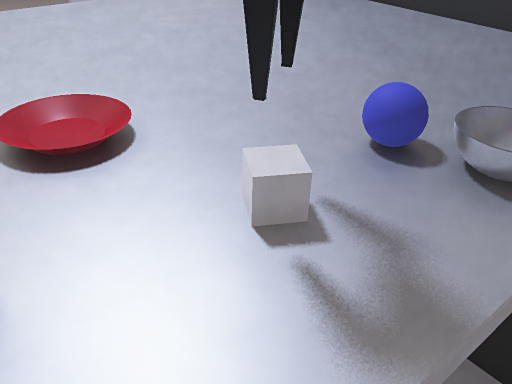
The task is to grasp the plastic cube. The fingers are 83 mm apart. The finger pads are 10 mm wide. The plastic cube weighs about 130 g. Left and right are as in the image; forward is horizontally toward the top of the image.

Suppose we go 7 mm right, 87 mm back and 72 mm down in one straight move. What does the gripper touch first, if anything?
The plastic cube
